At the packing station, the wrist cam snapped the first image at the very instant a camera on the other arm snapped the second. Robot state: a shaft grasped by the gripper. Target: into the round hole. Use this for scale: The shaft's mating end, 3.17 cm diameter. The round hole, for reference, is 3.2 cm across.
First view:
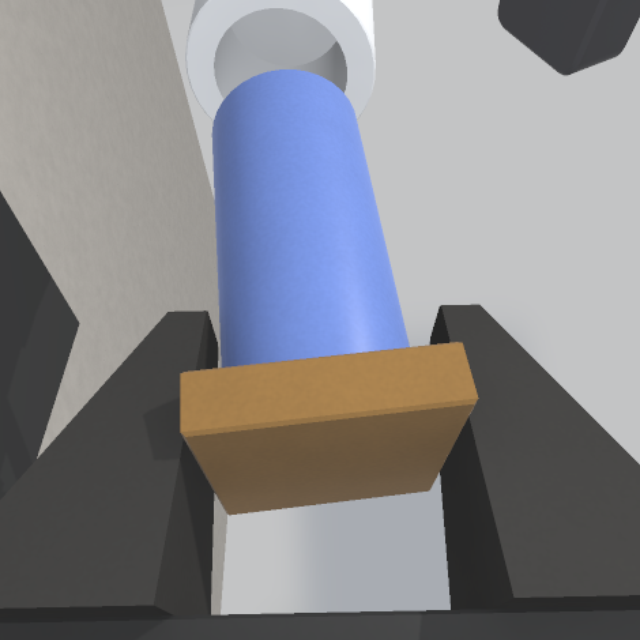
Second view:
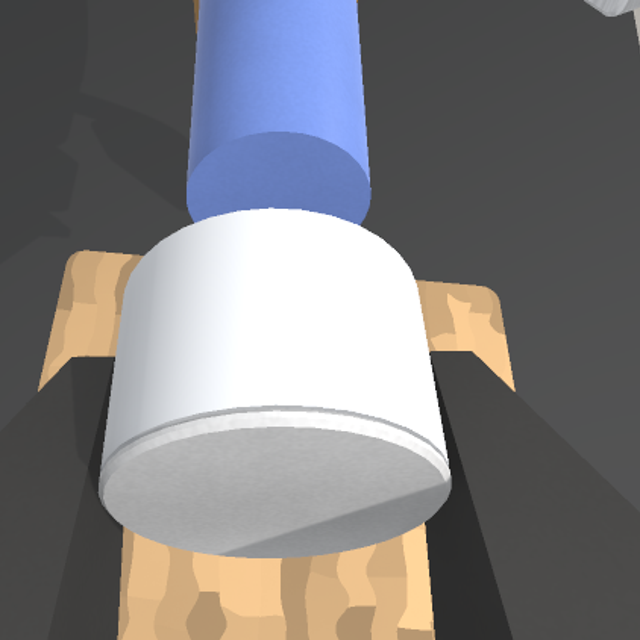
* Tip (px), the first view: (285, 138)
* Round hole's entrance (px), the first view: (281, 76)
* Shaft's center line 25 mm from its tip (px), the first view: (297, 223)
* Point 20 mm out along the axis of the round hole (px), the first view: (276, 133)
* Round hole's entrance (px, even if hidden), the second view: (270, 319)
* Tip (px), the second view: (278, 203)
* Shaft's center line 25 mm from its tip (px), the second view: (278, 98)
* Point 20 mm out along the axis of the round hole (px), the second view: (268, 228)
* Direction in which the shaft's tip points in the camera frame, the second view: [-0.01, 0.92, -0.39]
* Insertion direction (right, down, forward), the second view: [0.01, 0.86, -0.51]
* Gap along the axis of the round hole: 23.6 mm
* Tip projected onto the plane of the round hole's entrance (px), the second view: (281, 310)
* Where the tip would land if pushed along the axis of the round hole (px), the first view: (290, 70)
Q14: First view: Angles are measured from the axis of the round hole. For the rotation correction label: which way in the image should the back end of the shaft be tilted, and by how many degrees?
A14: Left, 8°
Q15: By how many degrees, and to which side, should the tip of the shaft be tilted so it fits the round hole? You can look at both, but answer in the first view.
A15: 8° to the right
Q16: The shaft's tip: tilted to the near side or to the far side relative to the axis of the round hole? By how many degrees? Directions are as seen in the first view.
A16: 2° to the far side
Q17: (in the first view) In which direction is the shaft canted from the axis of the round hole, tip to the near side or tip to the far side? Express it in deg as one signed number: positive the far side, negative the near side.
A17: +2
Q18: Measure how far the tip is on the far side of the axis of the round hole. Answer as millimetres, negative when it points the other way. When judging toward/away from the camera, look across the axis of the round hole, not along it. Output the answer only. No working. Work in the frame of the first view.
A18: -1.9
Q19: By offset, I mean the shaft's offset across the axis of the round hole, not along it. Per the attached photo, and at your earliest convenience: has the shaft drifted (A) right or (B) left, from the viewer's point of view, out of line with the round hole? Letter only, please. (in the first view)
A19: A
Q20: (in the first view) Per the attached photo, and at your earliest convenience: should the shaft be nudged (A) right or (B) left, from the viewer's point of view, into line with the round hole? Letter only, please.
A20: B
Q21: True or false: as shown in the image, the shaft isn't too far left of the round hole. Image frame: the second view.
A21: True
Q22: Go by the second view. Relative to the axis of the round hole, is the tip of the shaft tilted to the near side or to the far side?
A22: Far side
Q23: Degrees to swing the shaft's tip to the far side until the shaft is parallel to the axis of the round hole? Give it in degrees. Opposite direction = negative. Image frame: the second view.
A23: -8
